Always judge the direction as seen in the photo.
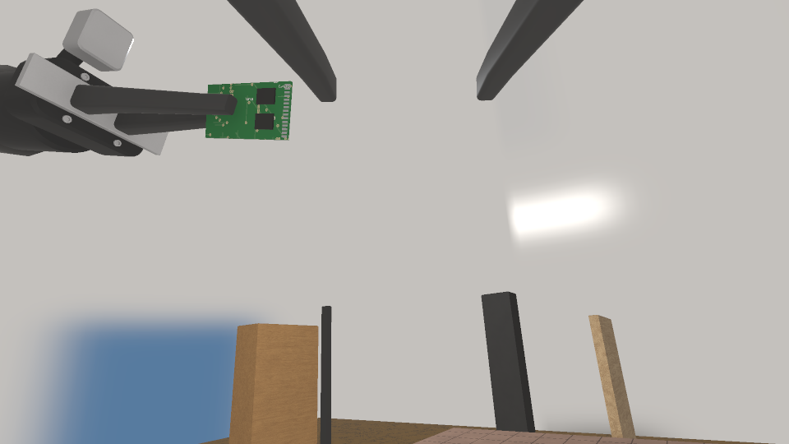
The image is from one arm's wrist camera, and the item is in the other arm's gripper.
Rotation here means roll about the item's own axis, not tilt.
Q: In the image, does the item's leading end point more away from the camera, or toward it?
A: Toward
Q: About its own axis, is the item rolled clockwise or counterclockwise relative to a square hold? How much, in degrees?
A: Counterclockwise, 18°
